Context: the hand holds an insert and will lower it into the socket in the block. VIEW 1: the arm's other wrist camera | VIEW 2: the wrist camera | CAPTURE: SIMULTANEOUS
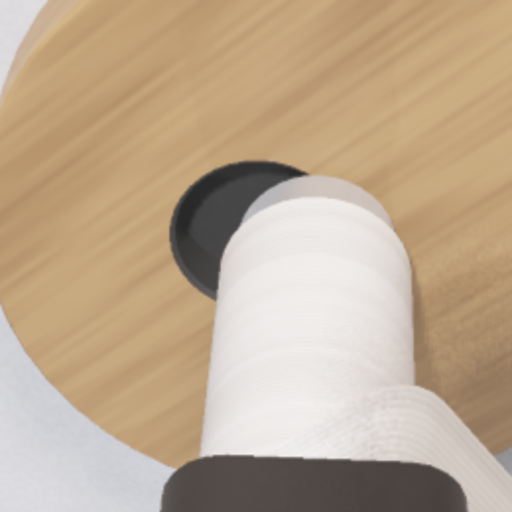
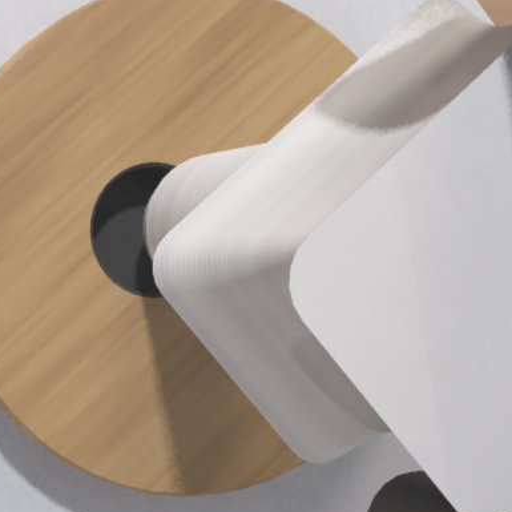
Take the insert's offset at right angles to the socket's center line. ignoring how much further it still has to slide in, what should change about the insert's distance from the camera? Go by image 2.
make it closer

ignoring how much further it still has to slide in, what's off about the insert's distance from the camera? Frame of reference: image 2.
it's too far

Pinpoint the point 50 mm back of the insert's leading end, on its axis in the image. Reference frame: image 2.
(378, 226)

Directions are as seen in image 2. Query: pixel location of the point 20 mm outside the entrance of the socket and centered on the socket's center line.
(211, 230)

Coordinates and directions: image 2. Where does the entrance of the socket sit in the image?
(155, 229)

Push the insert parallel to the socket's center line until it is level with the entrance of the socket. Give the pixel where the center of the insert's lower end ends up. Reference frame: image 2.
(196, 227)

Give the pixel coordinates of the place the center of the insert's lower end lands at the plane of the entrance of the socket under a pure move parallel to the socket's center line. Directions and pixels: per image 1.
(317, 238)

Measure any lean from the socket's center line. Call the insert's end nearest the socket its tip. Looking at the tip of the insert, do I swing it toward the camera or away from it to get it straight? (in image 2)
Toward

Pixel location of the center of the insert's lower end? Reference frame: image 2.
(198, 227)

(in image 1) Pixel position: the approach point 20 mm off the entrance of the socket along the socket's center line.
(255, 356)

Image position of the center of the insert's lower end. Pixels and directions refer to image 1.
(317, 241)

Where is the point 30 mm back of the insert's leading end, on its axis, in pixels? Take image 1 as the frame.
(309, 425)

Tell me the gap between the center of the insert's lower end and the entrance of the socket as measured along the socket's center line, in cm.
0.04 cm

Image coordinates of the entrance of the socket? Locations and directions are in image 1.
(258, 238)
